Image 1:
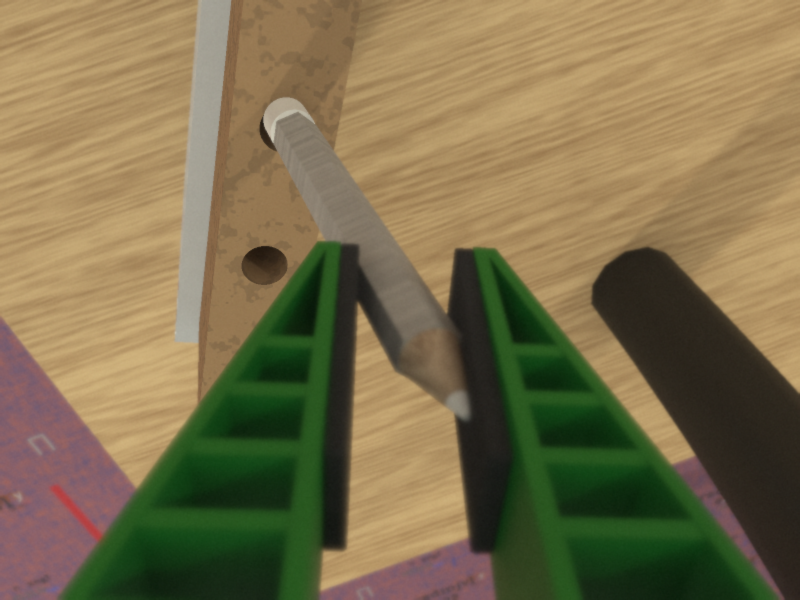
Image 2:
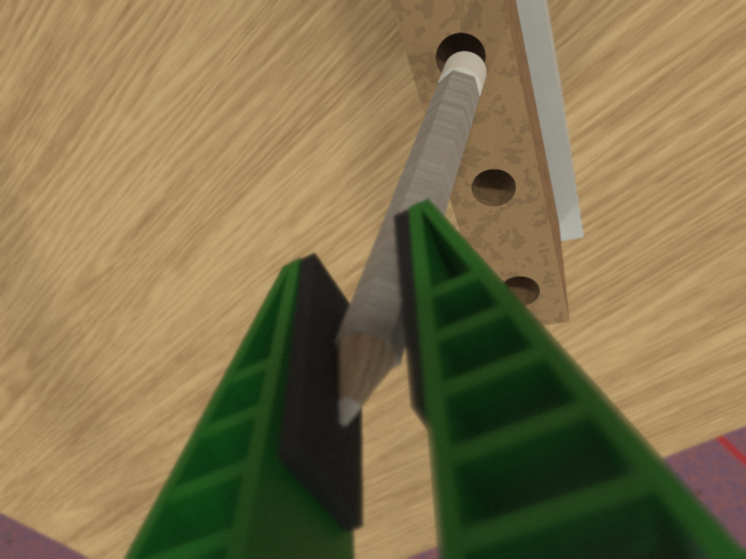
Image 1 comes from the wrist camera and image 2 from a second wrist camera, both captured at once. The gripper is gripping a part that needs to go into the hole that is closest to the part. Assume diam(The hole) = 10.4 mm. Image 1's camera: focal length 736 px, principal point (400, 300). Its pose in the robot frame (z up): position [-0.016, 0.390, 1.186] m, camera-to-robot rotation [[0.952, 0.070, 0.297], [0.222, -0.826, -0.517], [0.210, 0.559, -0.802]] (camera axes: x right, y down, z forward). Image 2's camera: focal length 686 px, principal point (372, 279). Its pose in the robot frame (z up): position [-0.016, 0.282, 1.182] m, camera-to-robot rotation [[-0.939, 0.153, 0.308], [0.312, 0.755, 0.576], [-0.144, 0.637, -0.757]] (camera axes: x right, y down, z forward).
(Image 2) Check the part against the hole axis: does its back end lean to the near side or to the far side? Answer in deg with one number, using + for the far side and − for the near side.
+3.9
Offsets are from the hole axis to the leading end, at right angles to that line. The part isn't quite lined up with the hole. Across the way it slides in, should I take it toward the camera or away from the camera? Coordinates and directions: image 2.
toward
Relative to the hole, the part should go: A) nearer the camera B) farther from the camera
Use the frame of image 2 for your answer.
A
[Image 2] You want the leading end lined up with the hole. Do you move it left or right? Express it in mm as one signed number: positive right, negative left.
-1
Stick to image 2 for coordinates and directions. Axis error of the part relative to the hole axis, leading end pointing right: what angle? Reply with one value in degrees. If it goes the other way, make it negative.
+6.3
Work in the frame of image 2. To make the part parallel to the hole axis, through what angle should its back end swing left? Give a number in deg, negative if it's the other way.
-6.3
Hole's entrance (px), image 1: (285, 129)
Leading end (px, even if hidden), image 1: (284, 117)
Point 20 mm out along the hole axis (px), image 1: (294, 169)
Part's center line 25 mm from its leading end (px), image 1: (314, 167)
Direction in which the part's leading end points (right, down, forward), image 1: [-0.33, -0.54, 0.77]
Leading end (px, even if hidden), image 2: (465, 69)
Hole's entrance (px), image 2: (460, 57)
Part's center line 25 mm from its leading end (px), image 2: (444, 131)
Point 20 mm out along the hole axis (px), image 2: (455, 99)
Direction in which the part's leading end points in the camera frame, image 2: [0.25, -0.67, 0.70]
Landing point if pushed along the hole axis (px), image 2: (465, 68)
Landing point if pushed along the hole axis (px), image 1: (284, 116)
